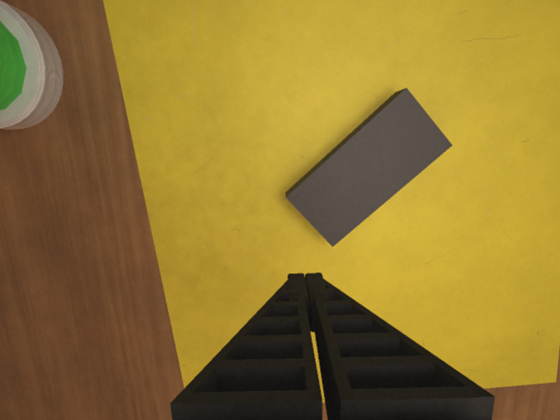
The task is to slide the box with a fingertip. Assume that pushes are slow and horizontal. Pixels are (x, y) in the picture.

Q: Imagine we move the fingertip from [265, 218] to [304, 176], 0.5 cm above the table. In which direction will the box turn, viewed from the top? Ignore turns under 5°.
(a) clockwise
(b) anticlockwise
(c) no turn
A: a
